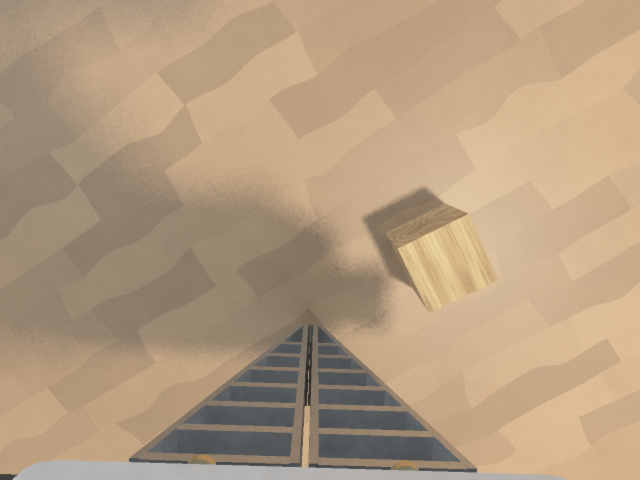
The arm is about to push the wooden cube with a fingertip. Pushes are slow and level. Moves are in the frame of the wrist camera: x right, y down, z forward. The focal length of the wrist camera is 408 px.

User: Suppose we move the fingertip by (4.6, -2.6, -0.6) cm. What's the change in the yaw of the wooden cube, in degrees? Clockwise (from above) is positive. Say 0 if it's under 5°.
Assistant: -54

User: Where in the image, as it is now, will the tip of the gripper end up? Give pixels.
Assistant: (439, 273)

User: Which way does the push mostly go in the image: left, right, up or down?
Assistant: right

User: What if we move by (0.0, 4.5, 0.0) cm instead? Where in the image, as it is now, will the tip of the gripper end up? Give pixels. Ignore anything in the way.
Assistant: (310, 462)

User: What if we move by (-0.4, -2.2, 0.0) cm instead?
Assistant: (300, 282)
